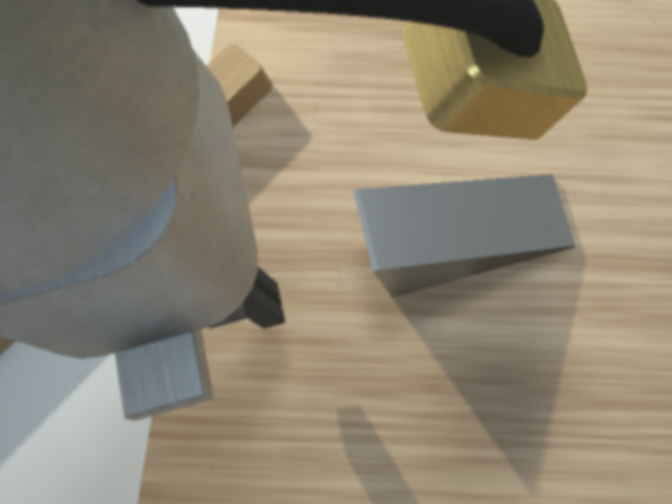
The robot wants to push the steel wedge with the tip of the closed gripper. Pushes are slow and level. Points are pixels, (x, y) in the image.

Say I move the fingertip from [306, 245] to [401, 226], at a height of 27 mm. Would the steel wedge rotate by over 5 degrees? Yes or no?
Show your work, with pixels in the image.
In the image, it goes mostly right.
The center of mass is at [444, 232]. Projected to the push's height, it's at [439, 219].
The push's line passes through the center of mass.
Pushing right, through the center of mass, slides it with almost no turn.
Answer: No
